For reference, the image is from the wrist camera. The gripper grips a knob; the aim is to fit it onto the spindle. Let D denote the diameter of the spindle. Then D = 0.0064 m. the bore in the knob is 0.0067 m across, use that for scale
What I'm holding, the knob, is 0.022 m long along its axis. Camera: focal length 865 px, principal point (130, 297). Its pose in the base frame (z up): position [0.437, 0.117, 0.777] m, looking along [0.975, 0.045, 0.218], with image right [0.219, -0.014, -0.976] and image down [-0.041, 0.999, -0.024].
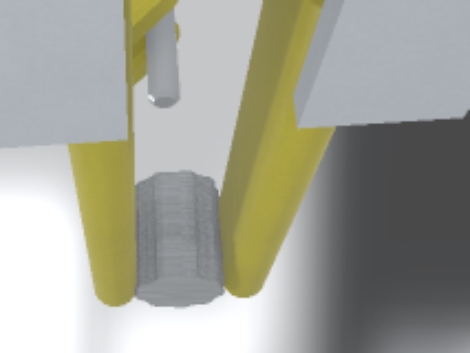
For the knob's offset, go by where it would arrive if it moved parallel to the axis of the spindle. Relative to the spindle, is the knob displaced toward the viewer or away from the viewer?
Away from the viewer

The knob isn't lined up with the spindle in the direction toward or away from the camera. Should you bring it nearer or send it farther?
Nearer

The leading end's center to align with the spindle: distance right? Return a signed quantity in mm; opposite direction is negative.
-1

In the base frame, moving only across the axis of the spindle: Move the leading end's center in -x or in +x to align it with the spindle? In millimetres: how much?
-x, 7 mm

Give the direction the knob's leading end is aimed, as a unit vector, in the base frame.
[0.36, -0.93, 0.11]

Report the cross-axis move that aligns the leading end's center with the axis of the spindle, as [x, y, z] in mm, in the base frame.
[-6.9, -2.4, 0.1]

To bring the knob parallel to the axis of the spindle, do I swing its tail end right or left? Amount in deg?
right, 1°

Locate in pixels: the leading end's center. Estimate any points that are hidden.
(175, 189)

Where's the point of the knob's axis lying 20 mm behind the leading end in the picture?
(179, 282)

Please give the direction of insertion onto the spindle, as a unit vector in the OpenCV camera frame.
[-0.04, -0.95, 0.31]

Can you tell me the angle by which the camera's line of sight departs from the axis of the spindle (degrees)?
59°

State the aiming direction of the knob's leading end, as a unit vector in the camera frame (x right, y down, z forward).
[-0.02, -0.94, 0.34]

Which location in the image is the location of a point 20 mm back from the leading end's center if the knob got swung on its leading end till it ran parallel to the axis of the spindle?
(181, 283)

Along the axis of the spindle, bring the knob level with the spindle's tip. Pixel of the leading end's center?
(170, 120)
